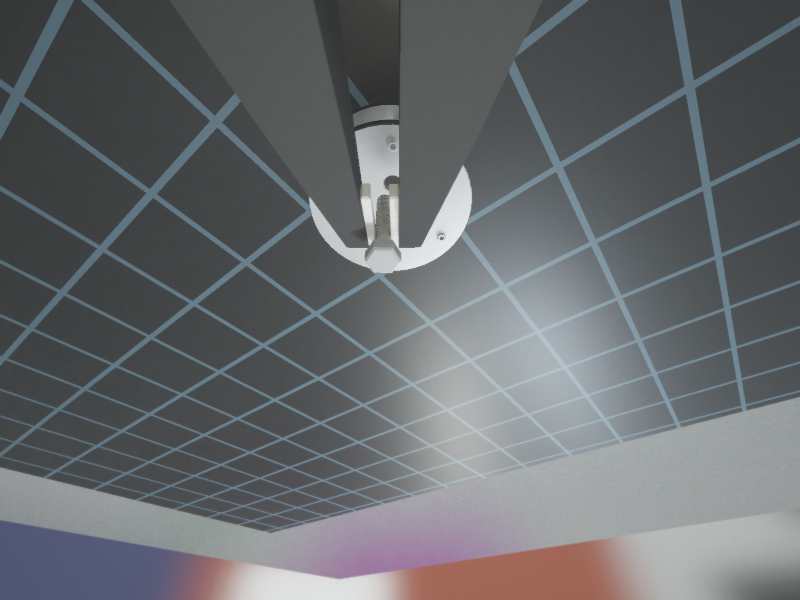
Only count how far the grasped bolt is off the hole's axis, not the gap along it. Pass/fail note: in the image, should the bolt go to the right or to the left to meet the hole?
To the right
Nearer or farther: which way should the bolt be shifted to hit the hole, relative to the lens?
Farther
